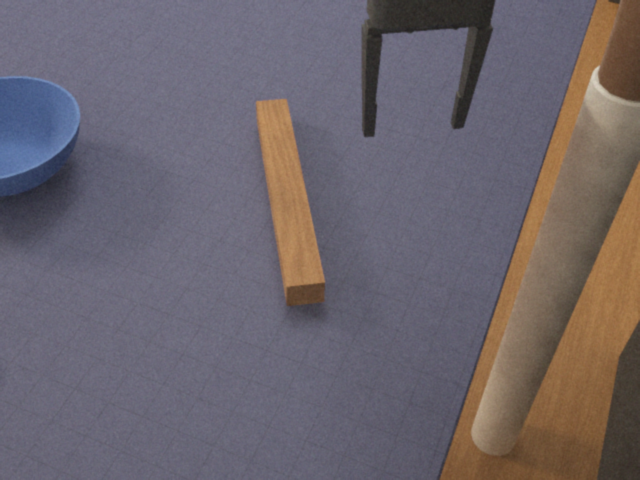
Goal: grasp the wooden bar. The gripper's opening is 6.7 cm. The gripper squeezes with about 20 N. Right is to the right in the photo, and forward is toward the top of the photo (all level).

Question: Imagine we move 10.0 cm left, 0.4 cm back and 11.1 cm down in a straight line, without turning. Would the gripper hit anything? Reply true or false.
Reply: false
